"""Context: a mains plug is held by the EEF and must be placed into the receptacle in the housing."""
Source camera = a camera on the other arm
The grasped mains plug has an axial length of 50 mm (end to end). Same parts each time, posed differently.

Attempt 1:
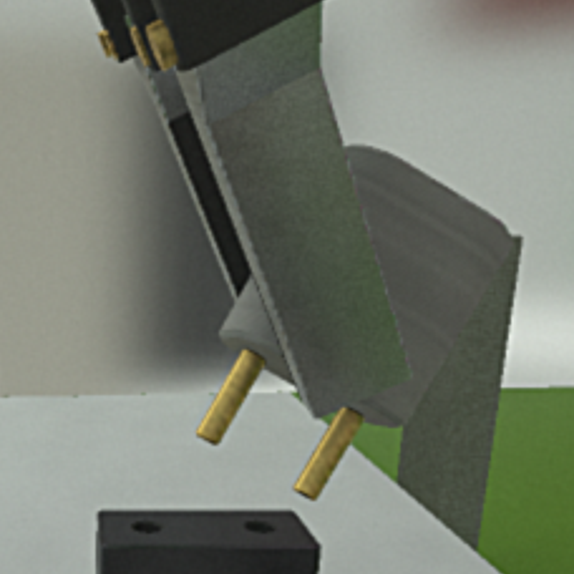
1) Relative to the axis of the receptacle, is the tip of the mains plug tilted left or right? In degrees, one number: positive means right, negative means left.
-26
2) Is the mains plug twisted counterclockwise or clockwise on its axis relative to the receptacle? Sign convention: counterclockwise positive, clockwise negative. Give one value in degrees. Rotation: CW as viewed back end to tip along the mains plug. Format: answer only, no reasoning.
-1
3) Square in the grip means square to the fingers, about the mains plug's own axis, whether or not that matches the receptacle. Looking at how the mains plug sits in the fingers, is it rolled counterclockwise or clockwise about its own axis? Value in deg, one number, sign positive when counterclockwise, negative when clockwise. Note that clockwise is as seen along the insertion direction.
-10
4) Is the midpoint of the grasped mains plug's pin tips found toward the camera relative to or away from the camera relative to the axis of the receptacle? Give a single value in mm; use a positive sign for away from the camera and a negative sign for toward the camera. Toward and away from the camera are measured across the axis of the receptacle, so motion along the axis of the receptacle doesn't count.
2

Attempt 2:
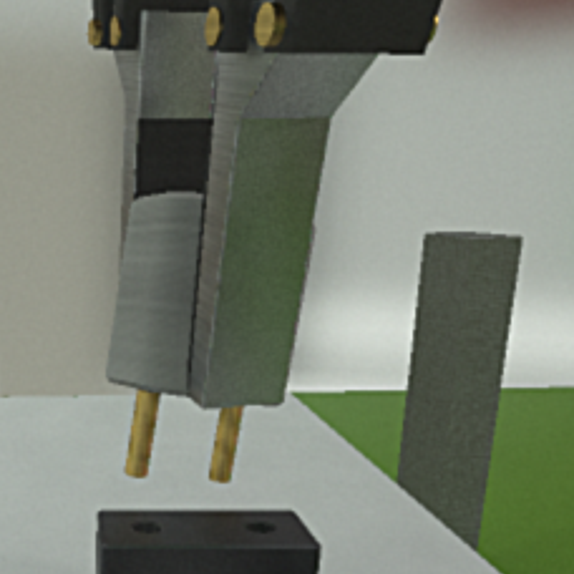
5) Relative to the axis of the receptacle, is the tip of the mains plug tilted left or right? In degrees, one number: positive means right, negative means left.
-7
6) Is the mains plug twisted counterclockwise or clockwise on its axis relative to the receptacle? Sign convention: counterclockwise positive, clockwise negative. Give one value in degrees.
24
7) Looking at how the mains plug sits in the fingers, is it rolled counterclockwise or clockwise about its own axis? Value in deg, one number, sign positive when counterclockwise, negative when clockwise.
8
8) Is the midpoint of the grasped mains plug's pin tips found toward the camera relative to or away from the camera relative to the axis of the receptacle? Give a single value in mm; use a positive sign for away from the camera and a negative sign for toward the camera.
18

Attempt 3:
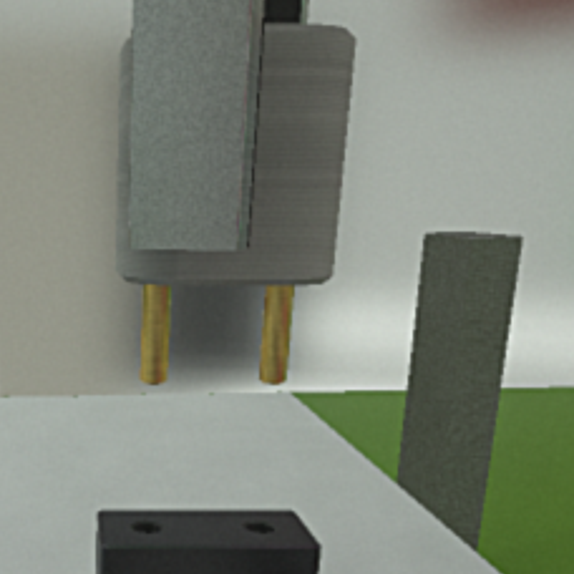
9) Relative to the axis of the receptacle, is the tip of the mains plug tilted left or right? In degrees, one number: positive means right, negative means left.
0
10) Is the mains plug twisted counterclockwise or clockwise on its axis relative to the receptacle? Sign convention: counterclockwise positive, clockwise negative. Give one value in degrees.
0
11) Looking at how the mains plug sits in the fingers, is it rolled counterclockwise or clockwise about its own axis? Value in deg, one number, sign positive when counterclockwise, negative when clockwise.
23
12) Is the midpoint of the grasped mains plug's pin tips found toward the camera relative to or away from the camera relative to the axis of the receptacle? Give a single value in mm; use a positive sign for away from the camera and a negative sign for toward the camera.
0

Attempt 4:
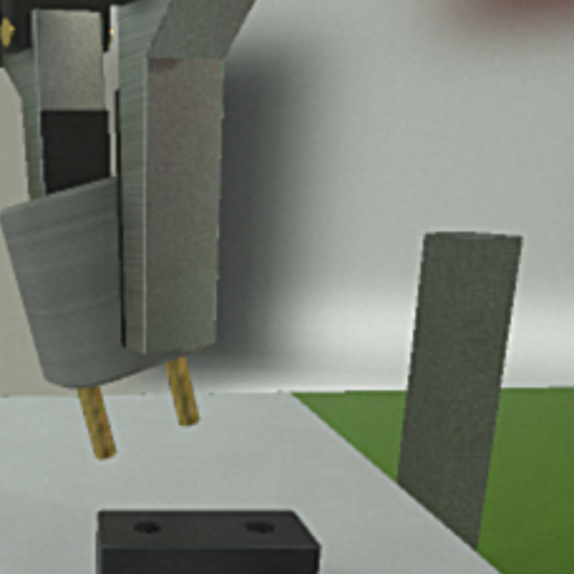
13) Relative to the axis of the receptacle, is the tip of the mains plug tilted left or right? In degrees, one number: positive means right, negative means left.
15
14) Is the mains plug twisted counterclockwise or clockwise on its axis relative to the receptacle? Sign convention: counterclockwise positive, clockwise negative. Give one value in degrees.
22
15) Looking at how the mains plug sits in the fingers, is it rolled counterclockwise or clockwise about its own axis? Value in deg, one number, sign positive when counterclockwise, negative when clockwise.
-4
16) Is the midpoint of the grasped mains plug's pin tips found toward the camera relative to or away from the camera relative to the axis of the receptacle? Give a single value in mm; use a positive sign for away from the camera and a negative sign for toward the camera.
25

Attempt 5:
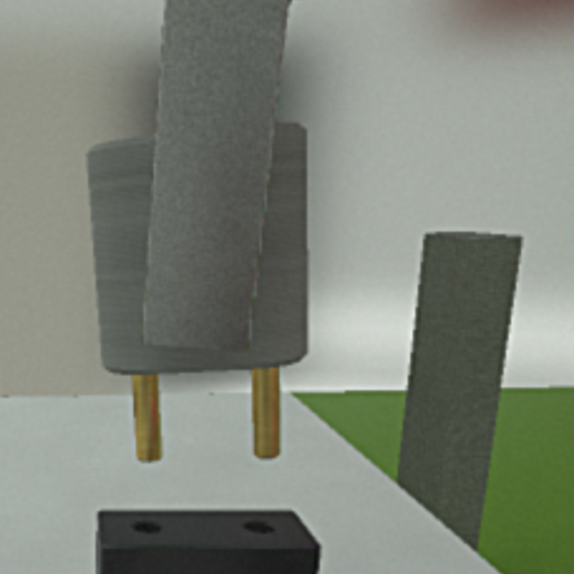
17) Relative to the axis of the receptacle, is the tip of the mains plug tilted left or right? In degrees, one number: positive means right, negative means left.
5
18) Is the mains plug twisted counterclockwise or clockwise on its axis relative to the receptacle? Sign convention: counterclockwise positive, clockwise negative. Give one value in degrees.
-12
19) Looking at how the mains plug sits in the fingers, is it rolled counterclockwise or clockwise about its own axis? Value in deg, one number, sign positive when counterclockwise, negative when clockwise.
0
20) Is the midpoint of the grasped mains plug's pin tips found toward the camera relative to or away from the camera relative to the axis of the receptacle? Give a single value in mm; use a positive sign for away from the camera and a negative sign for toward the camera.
0

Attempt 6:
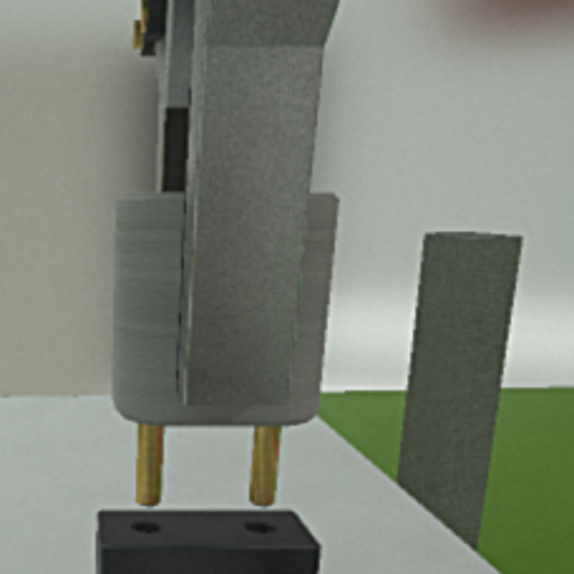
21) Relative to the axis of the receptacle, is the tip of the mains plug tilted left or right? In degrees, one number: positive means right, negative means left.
0
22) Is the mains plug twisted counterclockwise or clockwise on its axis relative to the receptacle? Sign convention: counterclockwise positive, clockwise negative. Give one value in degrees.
0
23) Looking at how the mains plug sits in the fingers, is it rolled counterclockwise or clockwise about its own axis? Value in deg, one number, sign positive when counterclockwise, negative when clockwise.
0
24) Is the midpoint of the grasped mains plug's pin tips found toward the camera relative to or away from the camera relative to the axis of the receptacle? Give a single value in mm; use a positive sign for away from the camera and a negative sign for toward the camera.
0

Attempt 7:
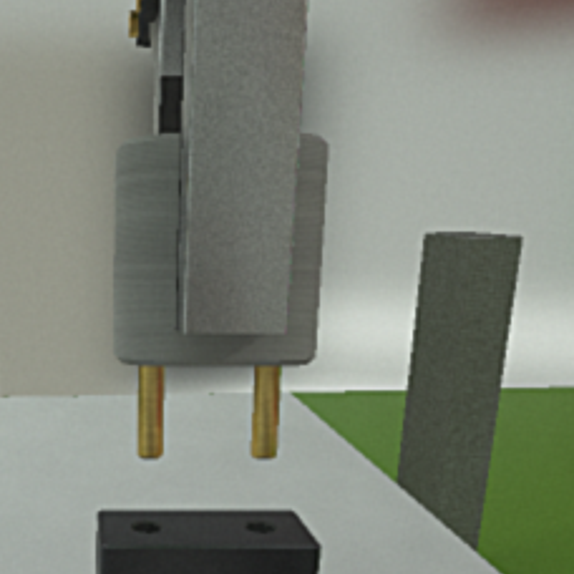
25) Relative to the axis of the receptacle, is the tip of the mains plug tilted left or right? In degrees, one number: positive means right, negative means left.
1
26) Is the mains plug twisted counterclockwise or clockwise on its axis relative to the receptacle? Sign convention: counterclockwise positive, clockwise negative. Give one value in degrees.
-2
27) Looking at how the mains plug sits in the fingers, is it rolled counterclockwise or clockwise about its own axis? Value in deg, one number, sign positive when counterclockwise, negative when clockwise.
-2
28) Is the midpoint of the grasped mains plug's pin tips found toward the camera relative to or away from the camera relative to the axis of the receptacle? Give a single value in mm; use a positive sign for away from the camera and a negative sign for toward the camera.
3

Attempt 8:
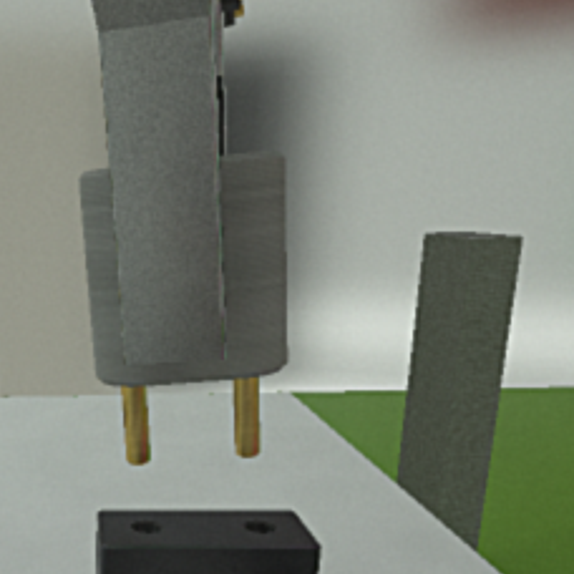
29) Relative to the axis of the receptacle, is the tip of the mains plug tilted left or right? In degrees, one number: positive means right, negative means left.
6
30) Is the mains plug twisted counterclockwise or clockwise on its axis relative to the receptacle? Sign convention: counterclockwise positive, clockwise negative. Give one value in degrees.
-5
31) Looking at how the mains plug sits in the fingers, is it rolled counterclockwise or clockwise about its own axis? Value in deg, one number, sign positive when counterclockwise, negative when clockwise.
9
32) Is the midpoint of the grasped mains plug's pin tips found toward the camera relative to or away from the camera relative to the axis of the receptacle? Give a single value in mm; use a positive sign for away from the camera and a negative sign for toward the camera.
9
